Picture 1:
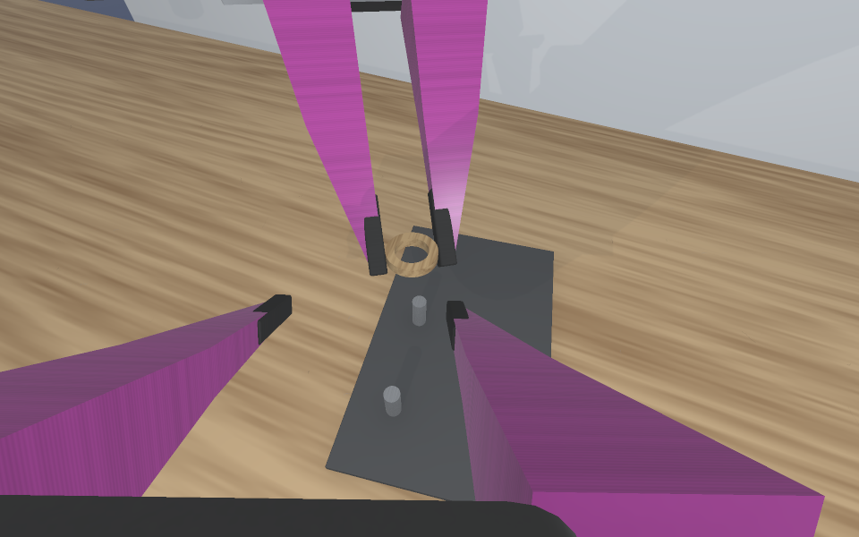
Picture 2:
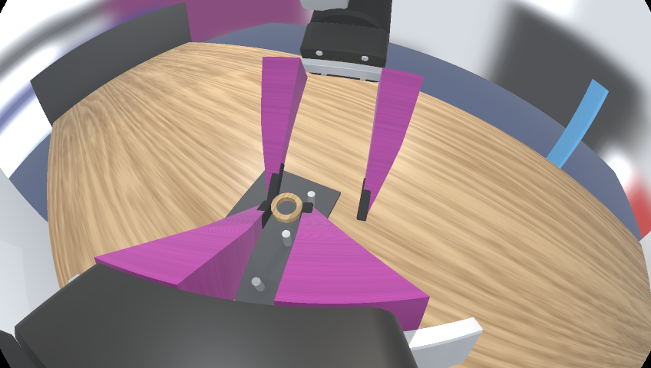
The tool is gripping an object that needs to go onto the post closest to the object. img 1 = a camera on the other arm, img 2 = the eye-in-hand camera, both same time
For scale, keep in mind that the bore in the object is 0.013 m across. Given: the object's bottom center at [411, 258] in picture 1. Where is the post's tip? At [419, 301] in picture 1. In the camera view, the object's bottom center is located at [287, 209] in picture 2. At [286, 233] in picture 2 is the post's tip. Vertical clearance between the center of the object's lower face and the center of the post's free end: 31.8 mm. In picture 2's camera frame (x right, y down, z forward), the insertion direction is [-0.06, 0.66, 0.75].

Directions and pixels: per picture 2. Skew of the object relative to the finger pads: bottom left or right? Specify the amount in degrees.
Can't tell exactly from this view: probably between 27° left and 9° right. A closer look or another angle would help.

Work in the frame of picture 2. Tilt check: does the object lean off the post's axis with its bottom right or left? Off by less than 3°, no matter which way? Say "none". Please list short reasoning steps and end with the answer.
Bottom at [287, 209]
10 mm back along its center line: [285, 200]
If it were straight, that would be at [285, 199]
The difference has a component of 0.4 px left
At about 1.64 px/mm, that's 0.4 / 1.64 = 0.2 mm
Its back end leans asin(0.2 / 10) = 1° that way, so its bottom points right
So: none

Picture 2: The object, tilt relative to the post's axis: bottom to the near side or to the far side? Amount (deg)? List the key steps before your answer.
Bottom at [287, 209]
10 mm back along its center line: [285, 200]
If it were straight, that would be at [285, 199]
The difference has a component of 0.7 px to the near side
At about 1.32 px/mm, that's 0.7 / 1.32 = 0.5 mm
Its back end leans asin(0.5 / 10) = 3° that way, so its bottom points to the far side
So: Far side, 3°

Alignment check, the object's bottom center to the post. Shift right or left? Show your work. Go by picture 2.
Bottom at [287, 209], post at [286, 233]
Gap along the axis ≈ 31.8 mm
Pushed straight on, it lands at [290, 232]
Its miss has a component of 4.5 px right
Scale that way ≈ 1.32 px/mm
Offset = 4.5 / 1.32 = 3.4 mm
So: Left
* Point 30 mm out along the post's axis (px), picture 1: [419, 258]
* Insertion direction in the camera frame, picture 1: [-0.04, 0.64, 0.77]
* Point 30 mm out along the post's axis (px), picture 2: [282, 211]
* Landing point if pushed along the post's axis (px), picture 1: [412, 304]

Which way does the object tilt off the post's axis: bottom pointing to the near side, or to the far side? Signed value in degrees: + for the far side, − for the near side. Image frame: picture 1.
-3
